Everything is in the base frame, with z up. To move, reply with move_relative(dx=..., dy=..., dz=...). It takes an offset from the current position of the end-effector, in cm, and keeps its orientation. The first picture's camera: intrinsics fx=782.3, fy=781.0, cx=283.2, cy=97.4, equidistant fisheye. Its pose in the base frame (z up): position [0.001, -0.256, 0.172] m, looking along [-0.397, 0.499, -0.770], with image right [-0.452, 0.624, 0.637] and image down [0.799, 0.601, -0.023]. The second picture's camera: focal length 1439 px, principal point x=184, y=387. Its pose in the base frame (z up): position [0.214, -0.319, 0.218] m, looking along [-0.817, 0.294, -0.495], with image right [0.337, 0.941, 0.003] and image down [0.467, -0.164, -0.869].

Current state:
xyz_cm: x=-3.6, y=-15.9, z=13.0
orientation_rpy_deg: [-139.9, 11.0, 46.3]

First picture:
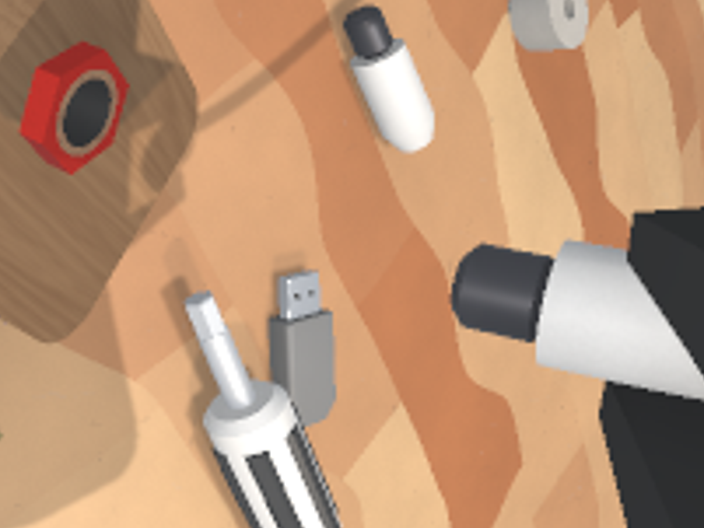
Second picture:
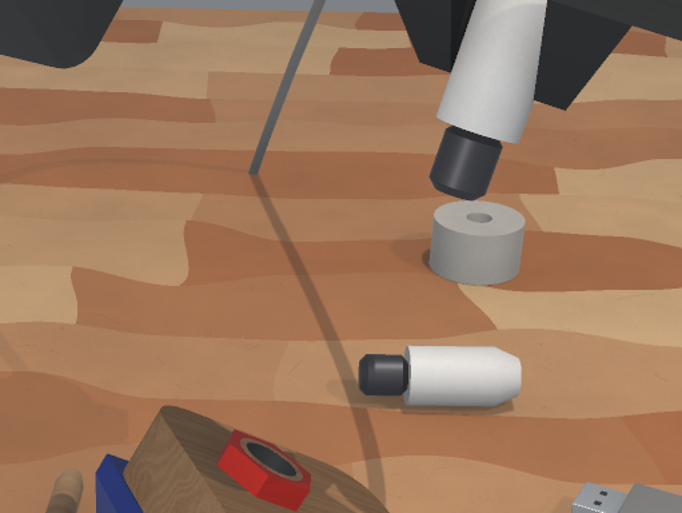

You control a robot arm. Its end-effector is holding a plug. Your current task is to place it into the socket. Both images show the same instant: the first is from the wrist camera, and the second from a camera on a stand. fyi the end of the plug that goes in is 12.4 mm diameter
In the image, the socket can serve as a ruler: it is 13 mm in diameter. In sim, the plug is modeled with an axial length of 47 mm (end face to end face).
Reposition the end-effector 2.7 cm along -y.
move_relative(dx=0.0, dy=-2.7, dz=0.0)
